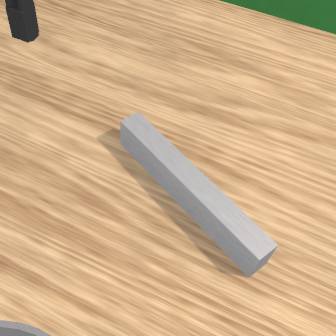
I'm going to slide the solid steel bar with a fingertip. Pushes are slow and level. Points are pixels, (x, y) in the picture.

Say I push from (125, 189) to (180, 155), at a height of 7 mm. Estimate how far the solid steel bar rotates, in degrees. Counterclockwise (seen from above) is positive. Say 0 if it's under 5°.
-27
